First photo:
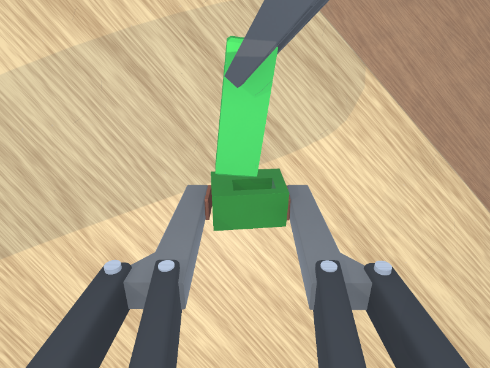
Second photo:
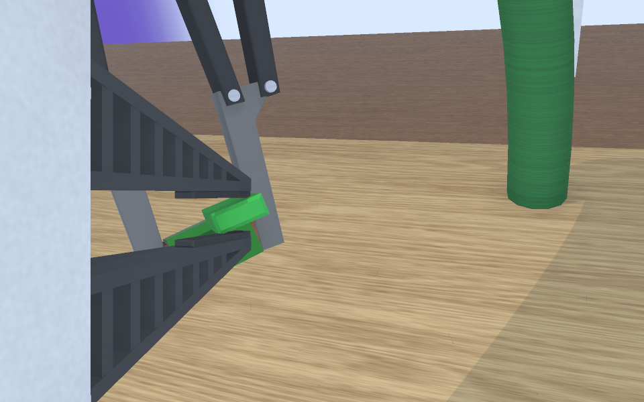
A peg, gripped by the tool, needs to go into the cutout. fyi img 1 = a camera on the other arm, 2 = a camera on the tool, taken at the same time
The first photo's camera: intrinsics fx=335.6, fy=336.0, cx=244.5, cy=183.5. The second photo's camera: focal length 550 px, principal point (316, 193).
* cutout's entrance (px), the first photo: (253, 184)
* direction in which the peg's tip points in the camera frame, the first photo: [-0.12, 0.86, 0.50]
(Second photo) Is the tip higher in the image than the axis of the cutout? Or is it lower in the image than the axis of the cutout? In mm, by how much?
higher, 11.9 mm
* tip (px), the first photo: (235, 173)
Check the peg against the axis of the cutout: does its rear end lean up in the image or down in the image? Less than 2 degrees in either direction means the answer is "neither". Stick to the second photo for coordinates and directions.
down
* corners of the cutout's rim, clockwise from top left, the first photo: (231, 179), (272, 177), (276, 188), (233, 190)
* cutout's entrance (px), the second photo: (209, 243)
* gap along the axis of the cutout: 10.9 mm
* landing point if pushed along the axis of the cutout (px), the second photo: (218, 210)
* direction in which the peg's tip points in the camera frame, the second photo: [-0.26, 0.00, 0.97]
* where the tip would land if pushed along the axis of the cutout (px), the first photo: (235, 197)
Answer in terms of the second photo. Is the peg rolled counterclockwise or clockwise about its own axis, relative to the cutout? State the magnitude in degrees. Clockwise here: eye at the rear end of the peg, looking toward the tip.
clockwise, 2 degrees
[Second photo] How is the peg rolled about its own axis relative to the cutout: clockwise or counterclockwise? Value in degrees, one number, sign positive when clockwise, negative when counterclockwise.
2
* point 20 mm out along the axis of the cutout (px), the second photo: (219, 244)
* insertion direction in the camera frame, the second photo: [-0.35, 0.07, 0.93]
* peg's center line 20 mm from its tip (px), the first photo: (242, 121)
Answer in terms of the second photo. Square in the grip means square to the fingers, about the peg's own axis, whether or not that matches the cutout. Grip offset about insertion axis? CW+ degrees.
-23°
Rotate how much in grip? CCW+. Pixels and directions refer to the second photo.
-23°
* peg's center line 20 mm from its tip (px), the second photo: (230, 211)
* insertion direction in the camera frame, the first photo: [-0.01, 0.85, 0.53]
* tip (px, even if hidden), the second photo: (224, 209)
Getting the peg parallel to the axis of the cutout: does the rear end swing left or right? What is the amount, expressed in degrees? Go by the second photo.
right, 5 degrees
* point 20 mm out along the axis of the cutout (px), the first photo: (254, 138)
